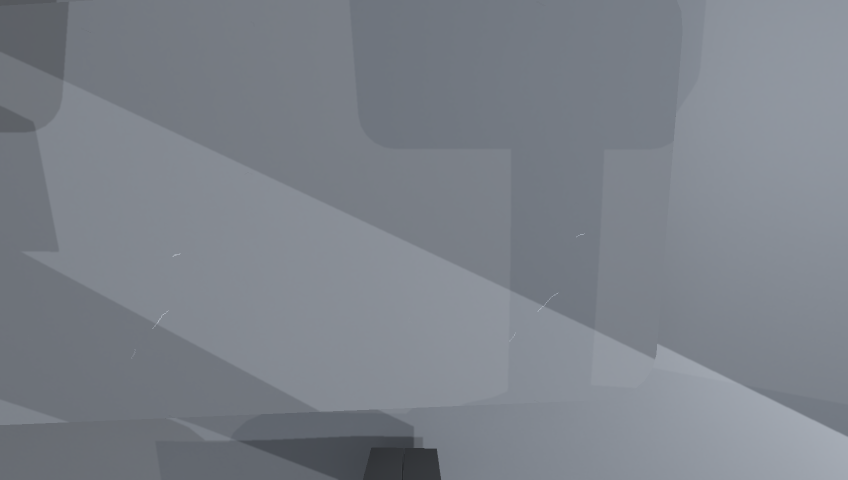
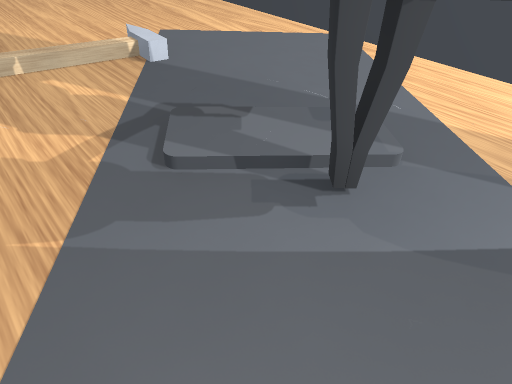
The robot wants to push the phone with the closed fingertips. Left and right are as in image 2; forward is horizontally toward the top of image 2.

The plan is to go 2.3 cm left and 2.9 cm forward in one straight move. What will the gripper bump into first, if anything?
The phone
